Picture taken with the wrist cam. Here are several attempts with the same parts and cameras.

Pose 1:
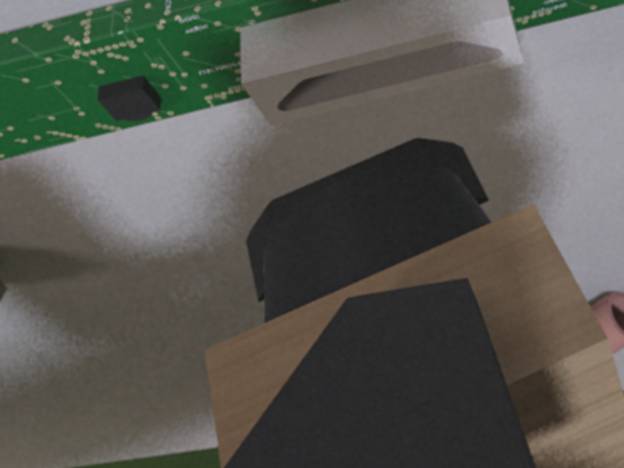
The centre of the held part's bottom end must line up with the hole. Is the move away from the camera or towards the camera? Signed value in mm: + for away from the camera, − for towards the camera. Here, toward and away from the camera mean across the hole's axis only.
-2.2
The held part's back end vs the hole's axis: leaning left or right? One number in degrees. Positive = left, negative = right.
-10
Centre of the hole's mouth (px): [385, 73]
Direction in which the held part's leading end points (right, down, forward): [-0.31, -0.55, 0.78]
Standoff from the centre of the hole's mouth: 17.3 mm

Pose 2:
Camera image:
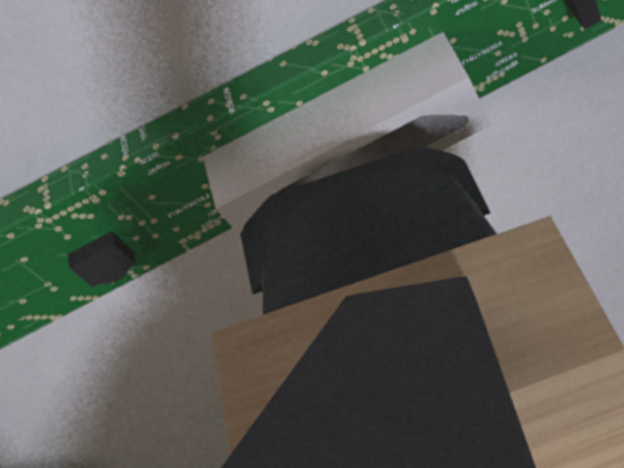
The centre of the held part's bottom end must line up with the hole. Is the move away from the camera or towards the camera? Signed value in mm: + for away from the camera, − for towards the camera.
4.2
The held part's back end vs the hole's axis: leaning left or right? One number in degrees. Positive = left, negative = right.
2
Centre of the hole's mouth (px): [358, 165]
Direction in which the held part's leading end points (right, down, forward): [-0.31, -0.55, 0.78]
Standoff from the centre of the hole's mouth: 5.7 mm

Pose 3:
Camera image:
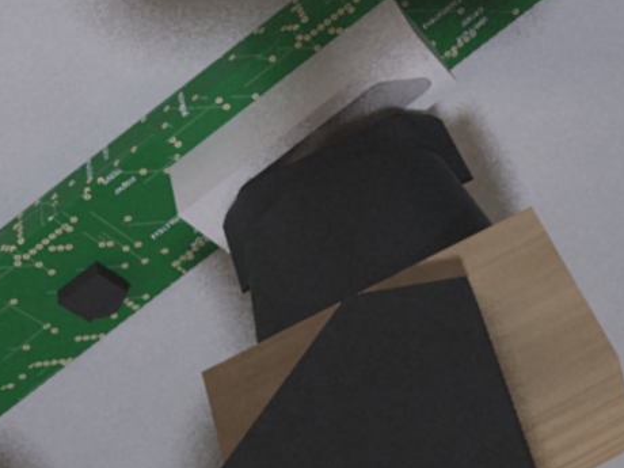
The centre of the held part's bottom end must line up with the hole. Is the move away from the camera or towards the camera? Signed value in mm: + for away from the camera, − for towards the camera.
0.5
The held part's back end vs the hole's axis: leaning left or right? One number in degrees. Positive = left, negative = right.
0
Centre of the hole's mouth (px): [321, 148]
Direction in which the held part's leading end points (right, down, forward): [-0.38, -0.64, 0.66]
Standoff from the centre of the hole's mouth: 2.7 mm

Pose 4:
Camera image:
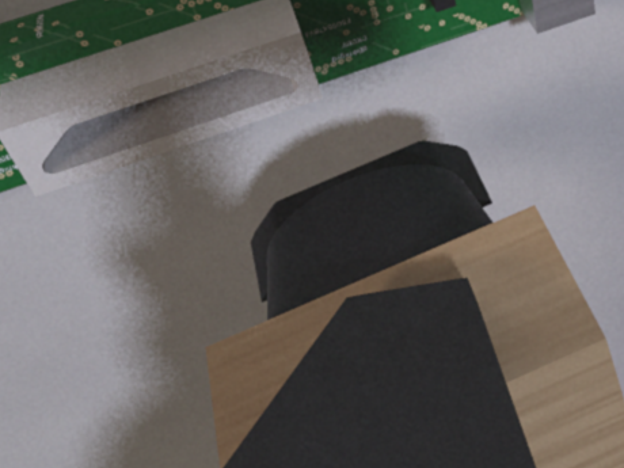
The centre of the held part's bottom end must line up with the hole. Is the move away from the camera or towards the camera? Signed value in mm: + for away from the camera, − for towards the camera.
-14.4
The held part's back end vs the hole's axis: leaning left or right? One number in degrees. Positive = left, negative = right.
1
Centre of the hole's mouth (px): [167, 114]
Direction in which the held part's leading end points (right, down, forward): [-0.29, -0.54, 0.79]
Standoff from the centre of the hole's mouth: 8.2 mm

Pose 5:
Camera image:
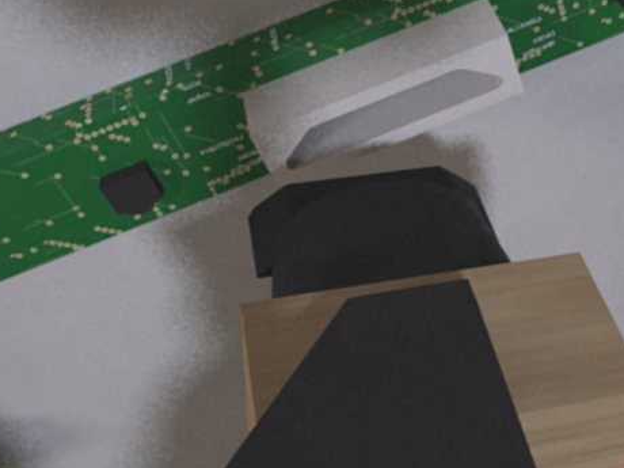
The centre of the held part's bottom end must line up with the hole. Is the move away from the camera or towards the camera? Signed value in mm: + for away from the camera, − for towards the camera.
-1.7
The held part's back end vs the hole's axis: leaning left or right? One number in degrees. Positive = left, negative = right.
0
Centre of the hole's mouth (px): [391, 113]
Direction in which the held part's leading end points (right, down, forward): [-0.27, -0.56, 0.78]
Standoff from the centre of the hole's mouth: 12.0 mm

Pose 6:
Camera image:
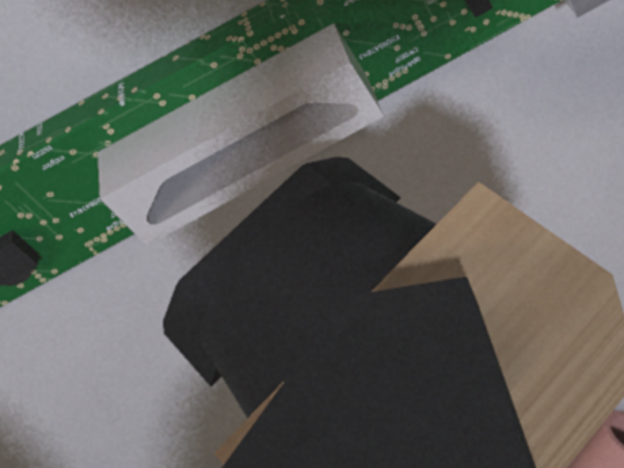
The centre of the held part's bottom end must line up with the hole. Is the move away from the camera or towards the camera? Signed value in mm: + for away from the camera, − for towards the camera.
1.3
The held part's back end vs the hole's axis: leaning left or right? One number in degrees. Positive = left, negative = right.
-25
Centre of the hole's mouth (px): [246, 156]
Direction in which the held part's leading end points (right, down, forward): [-0.69, -0.40, 0.61]
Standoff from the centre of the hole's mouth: 17.3 mm
